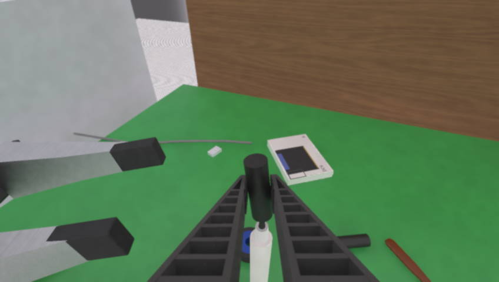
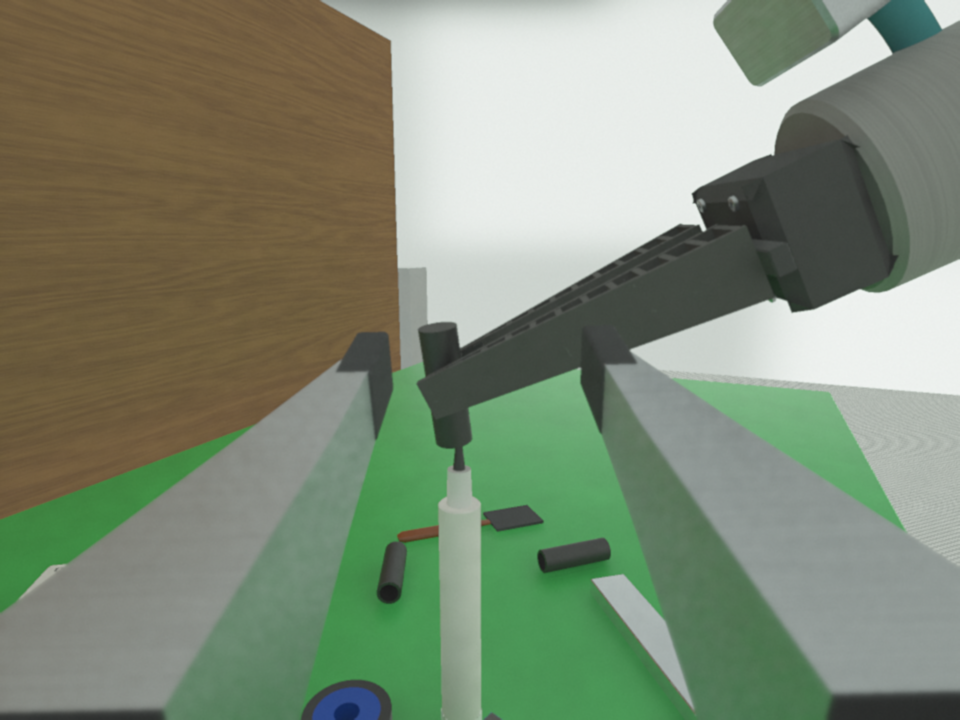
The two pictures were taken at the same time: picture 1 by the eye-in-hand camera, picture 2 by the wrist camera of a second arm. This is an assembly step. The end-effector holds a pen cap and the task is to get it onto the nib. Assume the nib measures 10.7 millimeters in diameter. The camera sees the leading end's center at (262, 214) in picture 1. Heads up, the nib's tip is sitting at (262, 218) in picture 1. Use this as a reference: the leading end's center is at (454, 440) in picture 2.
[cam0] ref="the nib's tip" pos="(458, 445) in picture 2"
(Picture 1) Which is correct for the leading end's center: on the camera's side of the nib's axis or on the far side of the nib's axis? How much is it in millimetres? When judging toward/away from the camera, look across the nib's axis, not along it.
Far side, 1.9 mm
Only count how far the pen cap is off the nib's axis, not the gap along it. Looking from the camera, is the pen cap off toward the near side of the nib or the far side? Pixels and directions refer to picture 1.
Far side
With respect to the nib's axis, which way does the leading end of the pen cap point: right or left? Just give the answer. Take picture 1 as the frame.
Right
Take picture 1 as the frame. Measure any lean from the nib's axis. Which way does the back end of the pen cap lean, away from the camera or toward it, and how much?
Away from the camera, 6 degrees.
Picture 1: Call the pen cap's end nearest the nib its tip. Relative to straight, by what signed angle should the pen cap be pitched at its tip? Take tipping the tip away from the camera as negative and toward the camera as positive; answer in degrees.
-6°
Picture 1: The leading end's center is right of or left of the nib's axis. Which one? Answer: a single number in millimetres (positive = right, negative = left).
-0.2
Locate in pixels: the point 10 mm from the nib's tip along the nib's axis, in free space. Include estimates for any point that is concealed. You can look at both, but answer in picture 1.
(262, 209)
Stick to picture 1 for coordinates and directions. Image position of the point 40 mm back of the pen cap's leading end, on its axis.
(256, 171)
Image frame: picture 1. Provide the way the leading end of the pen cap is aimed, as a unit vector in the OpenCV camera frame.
[0.12, 0.85, 0.51]
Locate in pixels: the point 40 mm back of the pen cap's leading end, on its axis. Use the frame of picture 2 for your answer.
(440, 347)
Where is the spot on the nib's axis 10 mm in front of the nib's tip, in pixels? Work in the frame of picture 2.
(458, 422)
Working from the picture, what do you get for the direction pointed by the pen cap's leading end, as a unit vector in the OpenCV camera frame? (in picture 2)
[0.12, 0.94, 0.31]
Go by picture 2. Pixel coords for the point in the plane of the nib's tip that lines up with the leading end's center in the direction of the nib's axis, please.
(454, 445)
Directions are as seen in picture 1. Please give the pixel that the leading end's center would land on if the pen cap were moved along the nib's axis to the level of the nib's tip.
(262, 215)
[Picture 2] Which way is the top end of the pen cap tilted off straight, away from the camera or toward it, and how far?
Toward the camera, 6 degrees
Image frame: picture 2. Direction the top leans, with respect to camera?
Toward the camera.
